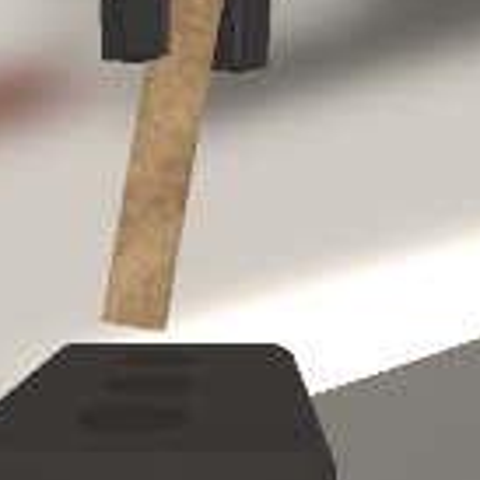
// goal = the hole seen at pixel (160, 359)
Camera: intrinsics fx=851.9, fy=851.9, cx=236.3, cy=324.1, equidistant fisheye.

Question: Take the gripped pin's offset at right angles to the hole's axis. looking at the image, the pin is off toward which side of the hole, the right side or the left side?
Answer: the left side
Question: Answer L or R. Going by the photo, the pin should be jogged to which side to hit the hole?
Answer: R
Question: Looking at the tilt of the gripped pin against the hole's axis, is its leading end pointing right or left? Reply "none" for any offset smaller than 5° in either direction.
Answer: Left
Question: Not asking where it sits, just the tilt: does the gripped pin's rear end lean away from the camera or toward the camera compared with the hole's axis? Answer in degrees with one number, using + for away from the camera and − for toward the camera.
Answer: 5.7
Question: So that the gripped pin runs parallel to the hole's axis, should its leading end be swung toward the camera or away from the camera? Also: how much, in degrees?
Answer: 5.7° away
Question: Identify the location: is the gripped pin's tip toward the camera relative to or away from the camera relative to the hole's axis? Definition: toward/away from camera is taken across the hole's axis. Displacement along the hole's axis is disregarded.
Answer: Away
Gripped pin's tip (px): (133, 326)
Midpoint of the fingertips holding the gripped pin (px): (187, 63)
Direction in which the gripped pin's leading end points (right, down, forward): [-0.16, 0.99, 0.02]
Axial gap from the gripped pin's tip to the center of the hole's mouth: 1.3 mm
